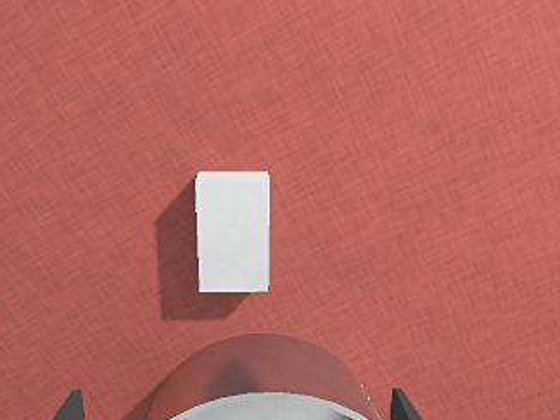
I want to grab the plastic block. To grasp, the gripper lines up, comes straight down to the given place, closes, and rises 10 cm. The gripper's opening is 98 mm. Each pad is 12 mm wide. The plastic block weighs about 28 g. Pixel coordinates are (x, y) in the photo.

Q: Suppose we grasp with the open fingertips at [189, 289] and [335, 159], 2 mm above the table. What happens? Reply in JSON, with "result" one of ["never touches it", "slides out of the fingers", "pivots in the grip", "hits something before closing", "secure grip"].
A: {"result": "secure grip"}
